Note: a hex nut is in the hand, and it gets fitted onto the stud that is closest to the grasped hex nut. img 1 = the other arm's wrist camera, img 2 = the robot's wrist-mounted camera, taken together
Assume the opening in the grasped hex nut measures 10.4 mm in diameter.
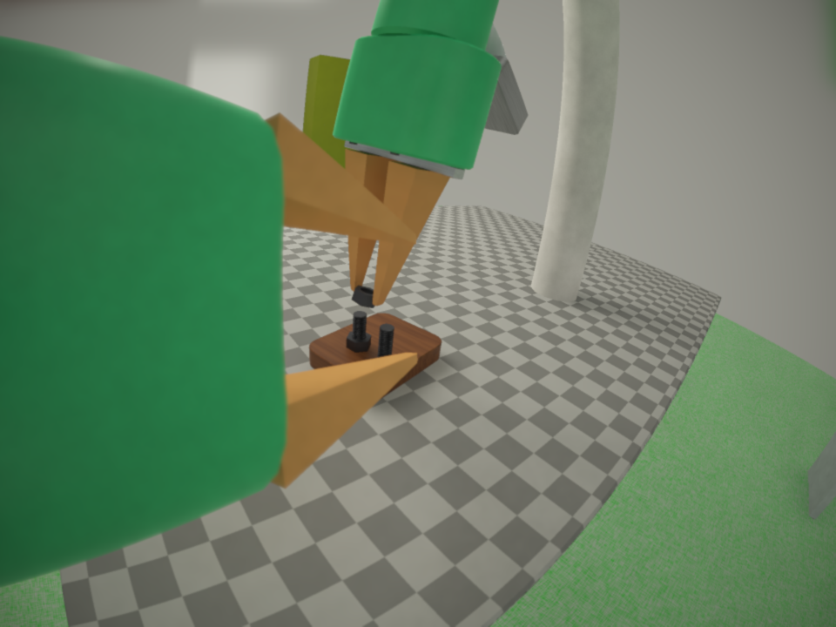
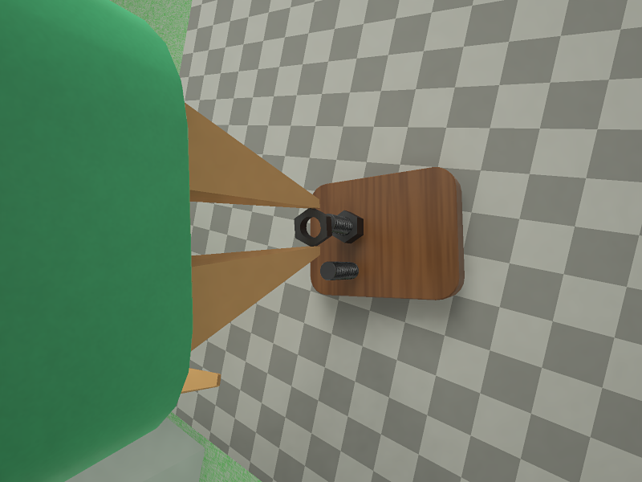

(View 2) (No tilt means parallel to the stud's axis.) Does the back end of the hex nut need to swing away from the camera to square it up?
Yes

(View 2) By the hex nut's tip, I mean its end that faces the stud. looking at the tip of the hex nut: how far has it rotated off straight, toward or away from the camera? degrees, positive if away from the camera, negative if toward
+15°

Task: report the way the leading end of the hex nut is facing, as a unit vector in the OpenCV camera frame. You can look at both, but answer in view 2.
[0.31, -0.06, 0.95]

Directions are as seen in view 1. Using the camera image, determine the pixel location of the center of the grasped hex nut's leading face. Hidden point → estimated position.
(363, 302)

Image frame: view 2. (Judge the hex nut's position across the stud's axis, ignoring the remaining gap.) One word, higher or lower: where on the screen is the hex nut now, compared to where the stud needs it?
lower

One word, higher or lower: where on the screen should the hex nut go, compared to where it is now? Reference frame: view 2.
higher

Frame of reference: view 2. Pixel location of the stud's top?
(327, 222)

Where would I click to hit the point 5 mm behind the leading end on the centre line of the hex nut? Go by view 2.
(312, 227)

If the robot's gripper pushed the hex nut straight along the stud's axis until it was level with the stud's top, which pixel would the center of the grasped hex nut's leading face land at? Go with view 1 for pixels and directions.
(363, 315)

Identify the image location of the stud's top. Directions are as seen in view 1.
(360, 313)

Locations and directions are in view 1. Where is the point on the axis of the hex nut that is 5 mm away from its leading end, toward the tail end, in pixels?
(366, 295)

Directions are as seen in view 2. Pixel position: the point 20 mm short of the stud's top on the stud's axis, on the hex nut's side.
(305, 218)

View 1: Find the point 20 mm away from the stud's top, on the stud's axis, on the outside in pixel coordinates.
(361, 287)

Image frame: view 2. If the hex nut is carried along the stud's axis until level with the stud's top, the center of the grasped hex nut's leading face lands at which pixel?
(326, 229)

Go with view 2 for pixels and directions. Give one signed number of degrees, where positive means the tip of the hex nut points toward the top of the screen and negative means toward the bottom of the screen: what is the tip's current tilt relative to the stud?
4

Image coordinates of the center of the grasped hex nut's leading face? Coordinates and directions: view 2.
(316, 227)
